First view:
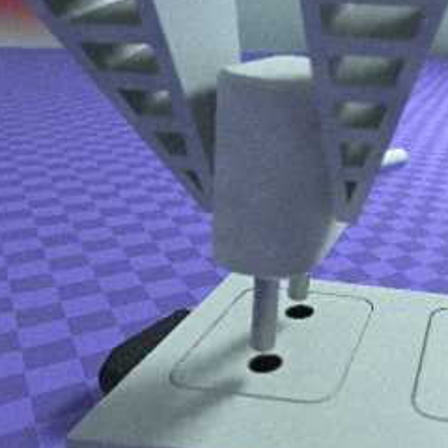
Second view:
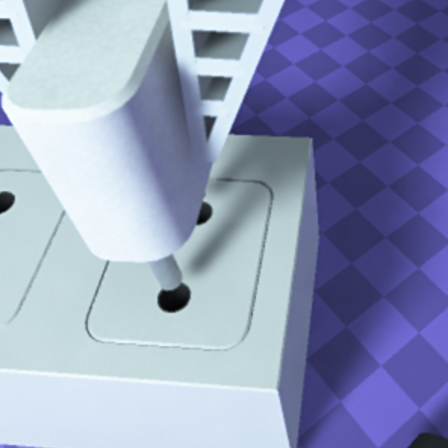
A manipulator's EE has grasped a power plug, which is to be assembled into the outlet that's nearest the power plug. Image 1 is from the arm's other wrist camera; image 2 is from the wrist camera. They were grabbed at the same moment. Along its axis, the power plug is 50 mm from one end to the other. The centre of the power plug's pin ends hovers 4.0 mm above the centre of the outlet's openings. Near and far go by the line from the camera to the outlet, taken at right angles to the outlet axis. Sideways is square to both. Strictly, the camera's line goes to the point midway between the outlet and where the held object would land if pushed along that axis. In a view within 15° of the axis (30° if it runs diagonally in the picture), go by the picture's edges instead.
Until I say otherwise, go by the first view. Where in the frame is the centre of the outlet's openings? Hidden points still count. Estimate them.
(283, 335)
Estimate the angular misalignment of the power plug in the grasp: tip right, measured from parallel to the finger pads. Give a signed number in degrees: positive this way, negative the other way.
-5.5
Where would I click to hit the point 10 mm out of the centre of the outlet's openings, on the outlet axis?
(284, 290)
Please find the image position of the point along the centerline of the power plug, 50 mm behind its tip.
(299, 68)
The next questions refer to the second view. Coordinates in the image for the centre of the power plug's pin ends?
(184, 236)
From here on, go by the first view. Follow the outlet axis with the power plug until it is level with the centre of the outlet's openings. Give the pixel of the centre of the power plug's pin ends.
(281, 338)
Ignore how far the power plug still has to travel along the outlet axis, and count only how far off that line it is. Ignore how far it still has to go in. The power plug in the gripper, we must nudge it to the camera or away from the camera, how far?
Away from the camera, 0.9 mm.
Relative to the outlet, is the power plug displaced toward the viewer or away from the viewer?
Toward the viewer
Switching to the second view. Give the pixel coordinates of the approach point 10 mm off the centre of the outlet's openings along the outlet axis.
(176, 223)
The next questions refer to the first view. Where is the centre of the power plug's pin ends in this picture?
(281, 320)
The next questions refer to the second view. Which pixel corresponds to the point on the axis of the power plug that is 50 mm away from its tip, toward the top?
(97, 29)
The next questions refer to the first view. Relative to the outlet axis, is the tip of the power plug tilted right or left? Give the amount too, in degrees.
left, 2.9°
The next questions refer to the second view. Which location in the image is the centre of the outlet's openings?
(186, 252)
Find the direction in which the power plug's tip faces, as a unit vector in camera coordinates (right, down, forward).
[0.09, 0.72, 0.69]
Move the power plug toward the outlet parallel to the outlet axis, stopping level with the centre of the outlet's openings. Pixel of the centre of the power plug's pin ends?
(188, 248)
